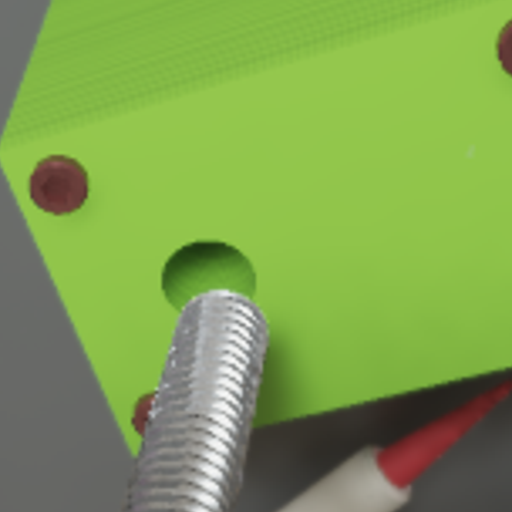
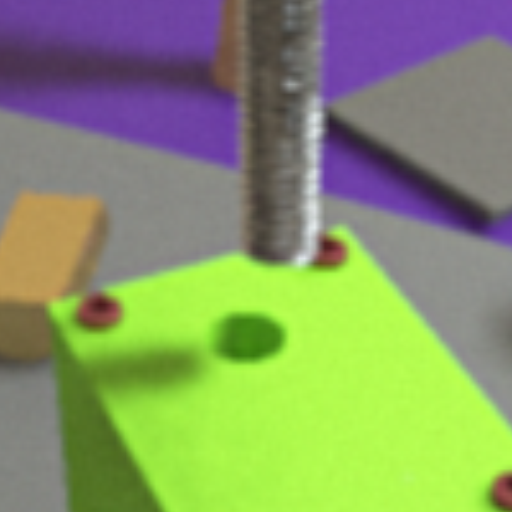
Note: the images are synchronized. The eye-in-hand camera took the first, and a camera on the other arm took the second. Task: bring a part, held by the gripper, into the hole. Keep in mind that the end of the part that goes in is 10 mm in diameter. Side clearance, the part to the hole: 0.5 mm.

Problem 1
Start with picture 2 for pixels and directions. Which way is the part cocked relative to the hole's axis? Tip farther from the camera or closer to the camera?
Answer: Closer

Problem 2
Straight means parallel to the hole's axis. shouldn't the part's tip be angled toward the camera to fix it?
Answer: no

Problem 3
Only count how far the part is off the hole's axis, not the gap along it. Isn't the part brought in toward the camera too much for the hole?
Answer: Yes

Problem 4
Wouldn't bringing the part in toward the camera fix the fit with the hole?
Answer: No

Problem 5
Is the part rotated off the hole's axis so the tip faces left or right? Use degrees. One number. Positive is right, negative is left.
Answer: 0
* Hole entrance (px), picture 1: [208, 281]
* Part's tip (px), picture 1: [223, 327]
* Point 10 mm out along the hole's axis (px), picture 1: [205, 328]
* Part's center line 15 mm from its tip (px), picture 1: [203, 410]
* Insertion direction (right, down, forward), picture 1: [0.08, -0.53, 0.84]
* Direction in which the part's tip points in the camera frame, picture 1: [0.19, -0.52, 0.83]
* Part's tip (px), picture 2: [277, 251]
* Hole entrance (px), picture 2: [246, 337]
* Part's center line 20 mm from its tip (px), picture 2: [279, 106]
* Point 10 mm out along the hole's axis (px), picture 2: [246, 276]
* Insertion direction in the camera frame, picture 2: [0.01, 0.71, 0.70]
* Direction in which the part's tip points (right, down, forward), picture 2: [0.01, 0.79, 0.62]
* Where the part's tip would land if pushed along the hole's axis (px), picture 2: [276, 345]
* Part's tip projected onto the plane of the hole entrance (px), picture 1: [227, 253]
